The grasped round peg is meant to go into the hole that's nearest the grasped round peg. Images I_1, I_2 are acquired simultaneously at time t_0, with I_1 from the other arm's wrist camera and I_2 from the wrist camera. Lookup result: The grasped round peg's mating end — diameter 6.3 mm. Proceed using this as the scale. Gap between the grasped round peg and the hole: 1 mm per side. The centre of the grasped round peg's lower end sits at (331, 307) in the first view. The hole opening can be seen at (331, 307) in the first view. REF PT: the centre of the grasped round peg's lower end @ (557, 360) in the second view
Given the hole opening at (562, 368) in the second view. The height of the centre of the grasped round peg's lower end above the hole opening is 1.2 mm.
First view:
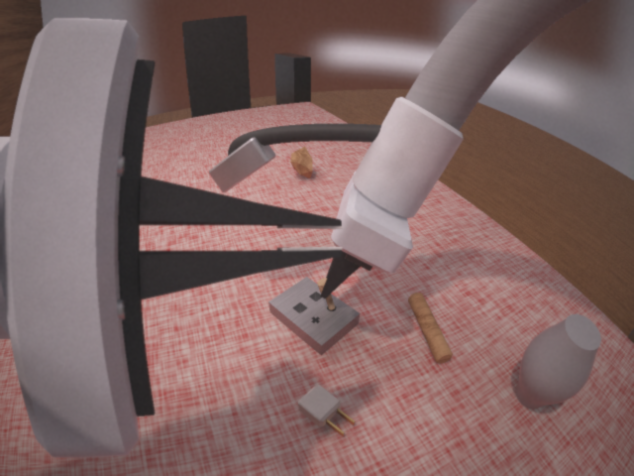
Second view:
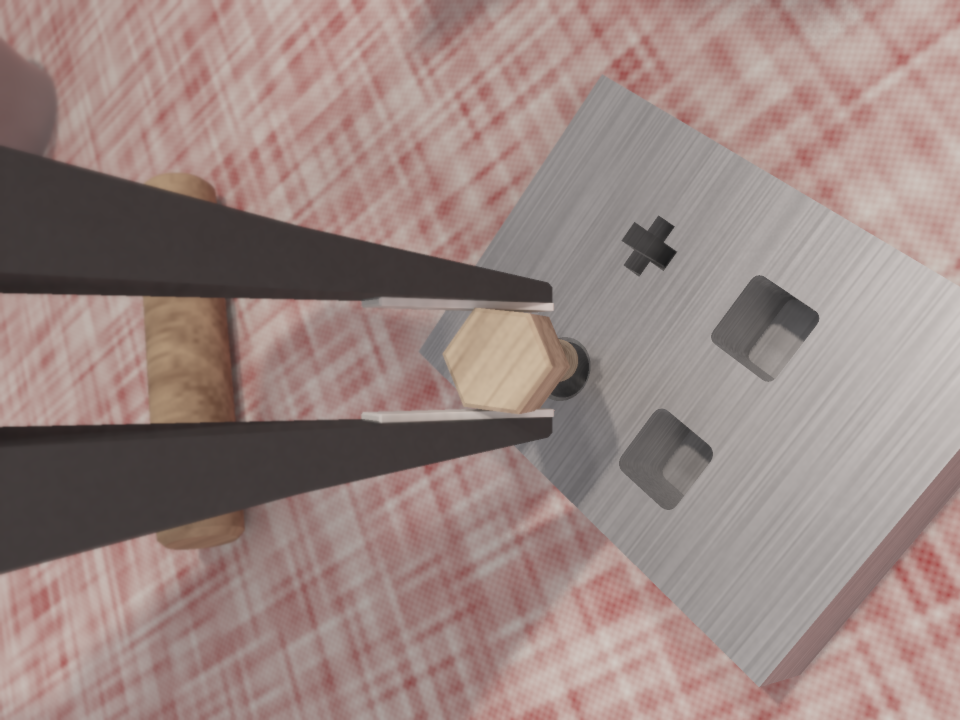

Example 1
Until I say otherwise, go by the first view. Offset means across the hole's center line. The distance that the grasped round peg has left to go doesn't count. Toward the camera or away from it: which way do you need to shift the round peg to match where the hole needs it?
Away
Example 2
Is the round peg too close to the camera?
Yes.
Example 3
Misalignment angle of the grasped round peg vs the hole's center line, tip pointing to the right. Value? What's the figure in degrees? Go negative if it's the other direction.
17
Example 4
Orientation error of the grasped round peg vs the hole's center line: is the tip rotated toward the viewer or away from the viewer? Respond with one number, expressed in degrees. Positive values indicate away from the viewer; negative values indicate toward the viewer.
-11
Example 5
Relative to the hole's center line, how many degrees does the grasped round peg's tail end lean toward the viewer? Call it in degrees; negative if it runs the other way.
-11
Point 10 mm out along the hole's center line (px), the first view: (332, 300)
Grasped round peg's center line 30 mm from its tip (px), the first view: (323, 282)
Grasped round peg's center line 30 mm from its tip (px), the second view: (497, 360)
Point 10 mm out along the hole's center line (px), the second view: (525, 357)
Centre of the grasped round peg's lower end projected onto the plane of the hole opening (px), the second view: (561, 361)
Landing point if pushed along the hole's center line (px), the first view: (331, 308)
